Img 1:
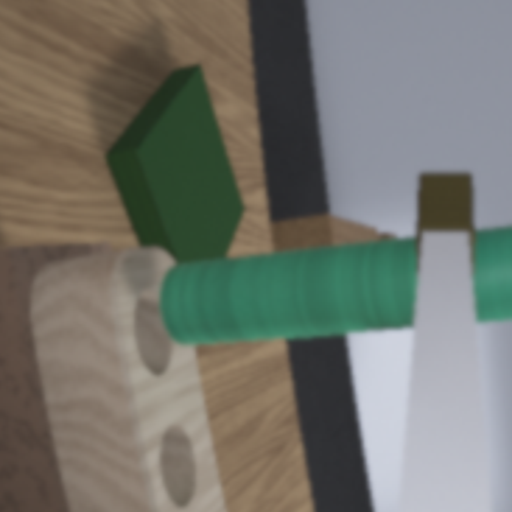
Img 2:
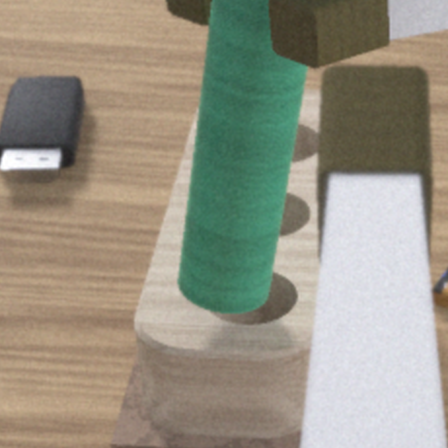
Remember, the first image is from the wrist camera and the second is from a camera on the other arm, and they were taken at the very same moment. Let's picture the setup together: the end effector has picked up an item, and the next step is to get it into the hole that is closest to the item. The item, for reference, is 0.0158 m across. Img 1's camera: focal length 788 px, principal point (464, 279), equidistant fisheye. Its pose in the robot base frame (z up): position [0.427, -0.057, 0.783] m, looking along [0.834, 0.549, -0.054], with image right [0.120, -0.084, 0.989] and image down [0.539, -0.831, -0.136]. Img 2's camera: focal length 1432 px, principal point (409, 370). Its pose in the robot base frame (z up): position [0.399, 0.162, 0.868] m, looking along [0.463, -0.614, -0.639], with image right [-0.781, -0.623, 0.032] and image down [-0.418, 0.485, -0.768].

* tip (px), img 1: (182, 304)
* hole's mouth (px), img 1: (153, 332)
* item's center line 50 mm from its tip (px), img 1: (431, 280)
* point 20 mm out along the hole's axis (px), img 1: (250, 319)
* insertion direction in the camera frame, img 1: [-0.99, 0.14, 0.05]
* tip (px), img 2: (223, 286)
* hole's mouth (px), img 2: (250, 296)
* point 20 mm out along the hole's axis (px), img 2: (246, 200)
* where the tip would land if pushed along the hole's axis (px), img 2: (225, 310)
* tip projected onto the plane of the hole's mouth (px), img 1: (158, 308)
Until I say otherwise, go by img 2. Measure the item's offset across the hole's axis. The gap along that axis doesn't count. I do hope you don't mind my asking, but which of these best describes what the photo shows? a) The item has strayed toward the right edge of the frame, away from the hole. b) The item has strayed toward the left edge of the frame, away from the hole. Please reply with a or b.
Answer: b
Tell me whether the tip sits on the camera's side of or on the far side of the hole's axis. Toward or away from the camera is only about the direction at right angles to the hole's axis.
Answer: camera's side
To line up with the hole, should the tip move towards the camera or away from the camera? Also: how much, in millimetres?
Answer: away, 3.6 mm
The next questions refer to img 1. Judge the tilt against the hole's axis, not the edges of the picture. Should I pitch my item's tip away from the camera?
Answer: No.
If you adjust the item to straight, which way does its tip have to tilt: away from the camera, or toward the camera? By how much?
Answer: Toward the camera, 9.4 degrees
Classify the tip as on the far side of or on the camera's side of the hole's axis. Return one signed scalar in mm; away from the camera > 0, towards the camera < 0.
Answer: 3.8
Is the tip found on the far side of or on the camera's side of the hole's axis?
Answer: far side
